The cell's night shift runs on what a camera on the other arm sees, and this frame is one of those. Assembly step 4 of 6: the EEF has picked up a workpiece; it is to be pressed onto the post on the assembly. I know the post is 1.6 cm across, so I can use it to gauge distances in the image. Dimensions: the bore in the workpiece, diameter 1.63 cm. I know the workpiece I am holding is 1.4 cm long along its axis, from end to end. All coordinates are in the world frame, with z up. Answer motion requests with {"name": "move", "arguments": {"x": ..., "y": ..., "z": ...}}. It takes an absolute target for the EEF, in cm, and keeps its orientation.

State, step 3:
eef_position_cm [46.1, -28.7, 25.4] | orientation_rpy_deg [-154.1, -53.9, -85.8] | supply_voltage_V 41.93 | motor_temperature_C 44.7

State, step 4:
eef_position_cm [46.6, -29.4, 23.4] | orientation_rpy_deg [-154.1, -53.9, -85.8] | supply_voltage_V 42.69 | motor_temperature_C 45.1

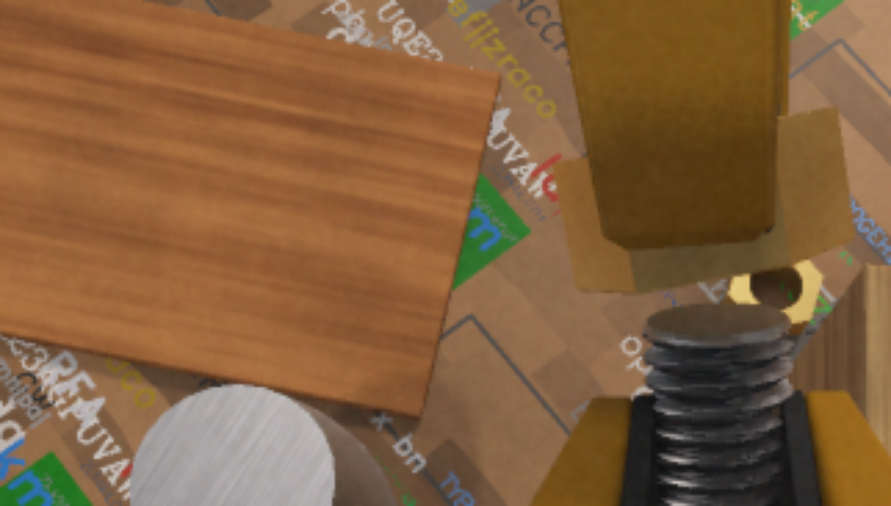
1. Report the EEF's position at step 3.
[46.1, -28.7, 25.4]
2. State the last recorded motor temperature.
45.1 C
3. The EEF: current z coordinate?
23.4
